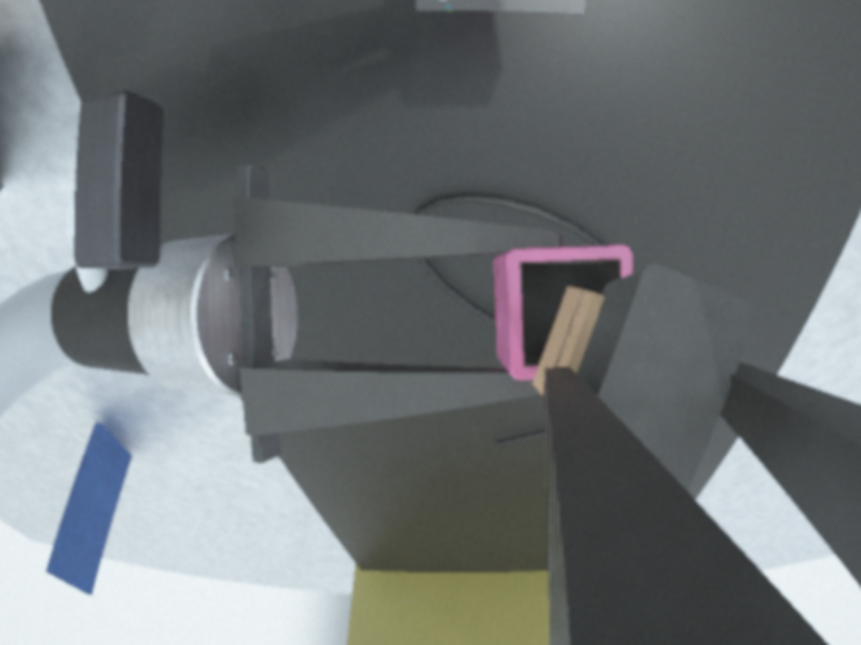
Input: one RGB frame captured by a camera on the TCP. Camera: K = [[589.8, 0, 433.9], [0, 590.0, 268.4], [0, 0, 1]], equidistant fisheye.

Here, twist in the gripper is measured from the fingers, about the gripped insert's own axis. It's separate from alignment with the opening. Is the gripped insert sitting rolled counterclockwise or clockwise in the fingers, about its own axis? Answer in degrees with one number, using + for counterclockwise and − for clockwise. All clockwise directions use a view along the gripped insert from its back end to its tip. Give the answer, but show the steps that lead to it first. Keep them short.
Across its tip, its midline runs from x=578, y=394 to x=611, y=305
Square in the fingers, that would run from x=594, y=396 to x=594, y=302
So it's rolled about 22° clockwise
So: -22
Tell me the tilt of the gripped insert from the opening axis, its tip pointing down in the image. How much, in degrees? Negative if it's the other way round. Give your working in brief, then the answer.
Tip at x=594, y=350
50 mm back along its center line: x=656, y=385
If it were straight, that would be at x=650, y=374
The difference has a component of 11.5 px down in the image
At about 4.32 px/mm, that's 11.5 / 4.32 = 2.7 mm
Its back end leans asin(2.7 / 50) = 3° that way, so its tip points up in the image
So: -3
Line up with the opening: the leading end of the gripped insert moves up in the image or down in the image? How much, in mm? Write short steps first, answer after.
Tip at x=594, y=350, opening at x=573, y=312
Gap along the axis ≈ 1.7 mm
Pushed straight in, it lands at x=593, y=349
Its miss has a component of 37.9 px down in the image
Scale that way ≈ 3.21 px/mm
Offset = 37.9 / 3.21 = 11.8 mm
So: up, 11.8 mm
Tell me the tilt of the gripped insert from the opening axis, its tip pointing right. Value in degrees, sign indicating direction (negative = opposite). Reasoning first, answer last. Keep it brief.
Tip at x=594, y=350
50 mm back along its center line: x=656, y=385
If it were straight, that would be at x=650, y=374
The difference has a component of 6.4 px right
At about 4.03 px/mm, that's 6.4 / 4.03 = 1.6 mm
Its back end leans asin(1.6 / 50) = 2° that way, so its tip points left
So: -2
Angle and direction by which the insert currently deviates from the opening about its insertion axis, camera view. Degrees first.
22° clockwise
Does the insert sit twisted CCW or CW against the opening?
It sits twisted 22° CW.
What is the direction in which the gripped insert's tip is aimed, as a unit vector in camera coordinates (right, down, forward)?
[-0.02, -0.03, 1.00]
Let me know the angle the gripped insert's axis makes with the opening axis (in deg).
4 degrees
